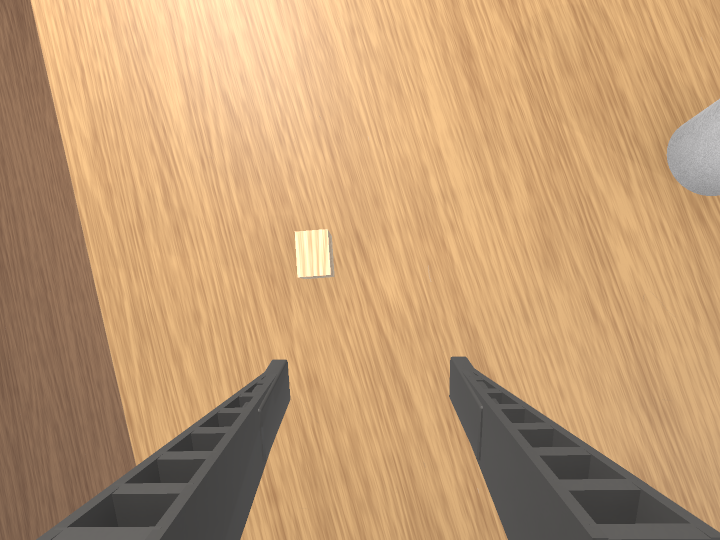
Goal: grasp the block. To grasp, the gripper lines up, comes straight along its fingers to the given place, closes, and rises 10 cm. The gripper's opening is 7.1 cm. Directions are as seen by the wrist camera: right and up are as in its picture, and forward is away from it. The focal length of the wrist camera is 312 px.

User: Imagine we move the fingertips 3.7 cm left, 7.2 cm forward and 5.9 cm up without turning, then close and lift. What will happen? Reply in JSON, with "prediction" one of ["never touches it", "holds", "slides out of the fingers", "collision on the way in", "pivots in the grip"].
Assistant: {"prediction": "never touches it"}

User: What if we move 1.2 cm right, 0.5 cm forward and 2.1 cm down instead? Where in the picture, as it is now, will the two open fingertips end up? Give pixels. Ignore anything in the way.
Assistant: (317, 421) and (472, 419)

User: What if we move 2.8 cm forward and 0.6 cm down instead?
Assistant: (301, 373) and (434, 371)

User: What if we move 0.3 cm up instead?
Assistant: (289, 373) and (449, 371)

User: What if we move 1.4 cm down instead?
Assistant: (289, 410) and (449, 408)
